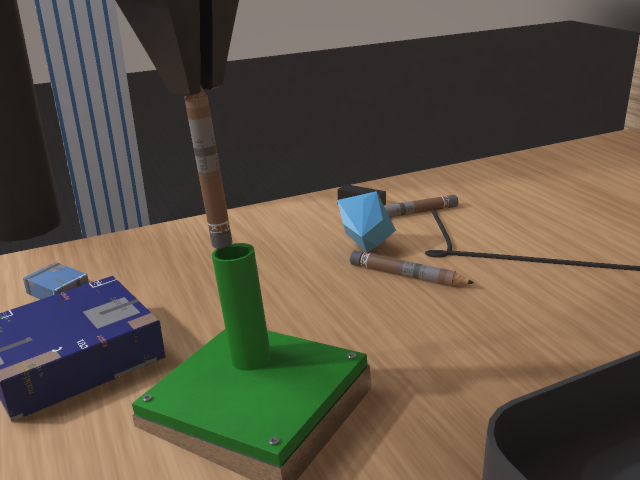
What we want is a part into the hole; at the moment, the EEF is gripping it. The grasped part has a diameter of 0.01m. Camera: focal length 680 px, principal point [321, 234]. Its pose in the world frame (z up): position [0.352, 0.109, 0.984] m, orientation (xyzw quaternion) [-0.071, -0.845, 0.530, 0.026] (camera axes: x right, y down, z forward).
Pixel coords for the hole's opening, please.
[232, 251]

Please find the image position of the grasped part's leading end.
[222, 245]

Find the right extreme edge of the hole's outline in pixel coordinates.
[249, 248]

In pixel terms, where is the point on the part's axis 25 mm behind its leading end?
[213, 196]

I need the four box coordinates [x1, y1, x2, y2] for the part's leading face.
[214, 241, 230, 248]

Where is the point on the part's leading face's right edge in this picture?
[230, 243]

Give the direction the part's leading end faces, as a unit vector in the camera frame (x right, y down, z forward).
[0.10, 0.91, 0.39]

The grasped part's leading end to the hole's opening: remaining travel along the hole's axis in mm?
2.0 mm

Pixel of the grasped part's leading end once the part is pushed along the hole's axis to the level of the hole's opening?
[223, 249]

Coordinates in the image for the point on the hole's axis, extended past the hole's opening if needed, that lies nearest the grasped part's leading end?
[232, 247]

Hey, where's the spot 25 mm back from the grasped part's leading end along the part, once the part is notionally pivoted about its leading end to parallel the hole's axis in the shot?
[213, 196]

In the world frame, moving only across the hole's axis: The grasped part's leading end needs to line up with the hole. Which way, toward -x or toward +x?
-x

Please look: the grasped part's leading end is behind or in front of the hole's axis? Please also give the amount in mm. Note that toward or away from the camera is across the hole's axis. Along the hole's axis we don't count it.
behind, 5.2 mm

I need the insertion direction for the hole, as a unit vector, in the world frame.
[-0.07, 0.06, -1.00]

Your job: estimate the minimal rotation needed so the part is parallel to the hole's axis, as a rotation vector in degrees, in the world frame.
[0, 0, 0]
